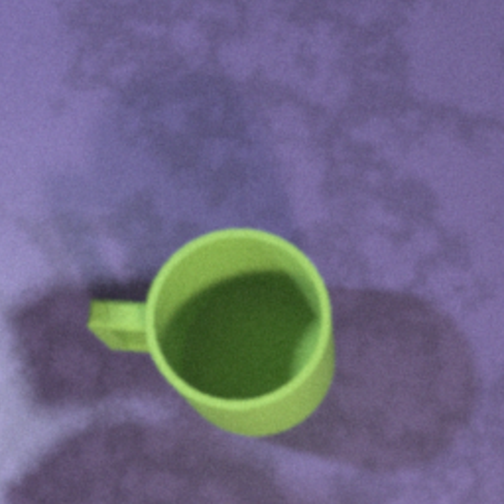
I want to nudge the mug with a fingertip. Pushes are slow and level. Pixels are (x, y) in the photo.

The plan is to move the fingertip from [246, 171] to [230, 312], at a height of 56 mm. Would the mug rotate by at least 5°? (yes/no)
no
